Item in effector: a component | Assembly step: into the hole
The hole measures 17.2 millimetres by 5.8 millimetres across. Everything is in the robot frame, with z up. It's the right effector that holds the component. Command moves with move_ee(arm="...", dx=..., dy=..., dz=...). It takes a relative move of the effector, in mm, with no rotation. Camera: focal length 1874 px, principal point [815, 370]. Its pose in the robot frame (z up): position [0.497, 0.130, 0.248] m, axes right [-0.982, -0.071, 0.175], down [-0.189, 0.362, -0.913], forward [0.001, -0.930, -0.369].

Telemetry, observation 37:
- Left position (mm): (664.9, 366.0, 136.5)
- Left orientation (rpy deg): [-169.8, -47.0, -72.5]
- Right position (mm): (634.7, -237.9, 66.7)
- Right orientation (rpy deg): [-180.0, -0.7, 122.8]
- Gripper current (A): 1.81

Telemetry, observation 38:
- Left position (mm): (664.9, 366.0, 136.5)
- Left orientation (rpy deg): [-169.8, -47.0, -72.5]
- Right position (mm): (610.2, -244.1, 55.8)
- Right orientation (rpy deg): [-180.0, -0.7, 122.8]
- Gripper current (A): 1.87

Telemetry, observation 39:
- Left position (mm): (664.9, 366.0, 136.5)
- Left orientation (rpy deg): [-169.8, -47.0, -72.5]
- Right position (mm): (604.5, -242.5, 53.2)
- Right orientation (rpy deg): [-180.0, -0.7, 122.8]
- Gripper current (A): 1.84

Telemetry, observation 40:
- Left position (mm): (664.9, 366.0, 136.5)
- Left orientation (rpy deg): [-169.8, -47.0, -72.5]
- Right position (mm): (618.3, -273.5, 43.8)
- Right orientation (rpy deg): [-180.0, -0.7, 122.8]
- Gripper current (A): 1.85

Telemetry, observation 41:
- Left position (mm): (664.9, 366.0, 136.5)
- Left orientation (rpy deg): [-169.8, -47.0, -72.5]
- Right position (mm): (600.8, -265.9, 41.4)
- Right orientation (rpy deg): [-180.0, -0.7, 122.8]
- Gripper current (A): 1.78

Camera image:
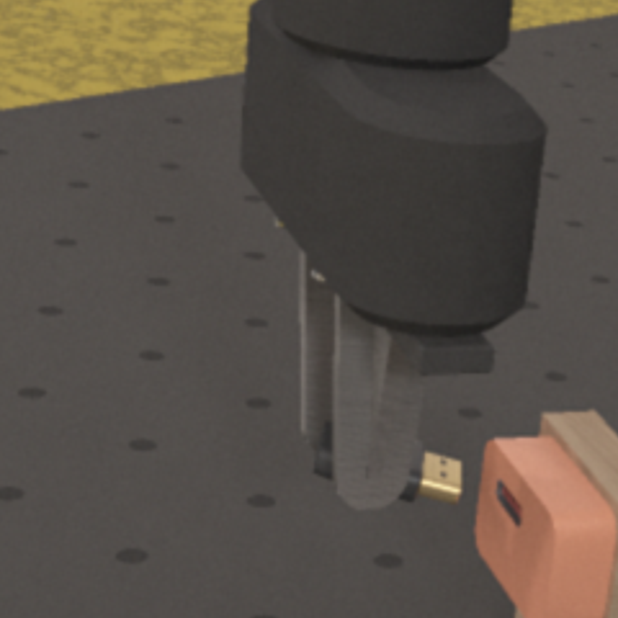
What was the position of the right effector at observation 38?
(610.2, -244.1, 55.8)
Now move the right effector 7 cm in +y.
move_ee(arm="right", dx=0.0, dy=70.0, dz=0.0)
